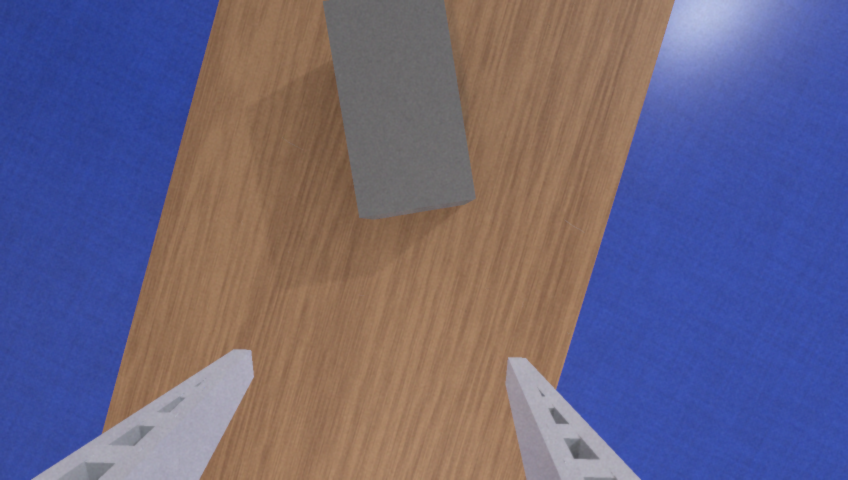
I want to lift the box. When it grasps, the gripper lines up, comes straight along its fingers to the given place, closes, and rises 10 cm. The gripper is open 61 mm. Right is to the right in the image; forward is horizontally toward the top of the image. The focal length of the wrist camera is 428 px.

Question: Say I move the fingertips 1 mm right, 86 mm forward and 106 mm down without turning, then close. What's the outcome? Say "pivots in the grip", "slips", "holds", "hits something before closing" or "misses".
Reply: holds

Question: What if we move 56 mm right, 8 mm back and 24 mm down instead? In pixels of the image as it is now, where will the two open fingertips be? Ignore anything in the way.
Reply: (472, 362) and (679, 368)

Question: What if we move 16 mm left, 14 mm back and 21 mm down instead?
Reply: (227, 388) and (436, 394)

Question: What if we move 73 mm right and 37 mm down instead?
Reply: (521, 326) and (707, 332)

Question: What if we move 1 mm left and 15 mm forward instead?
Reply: (246, 303) and (501, 310)

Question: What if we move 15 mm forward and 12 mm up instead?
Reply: (229, 311) and (517, 319)

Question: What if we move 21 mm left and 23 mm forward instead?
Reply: (164, 268) and (420, 275)
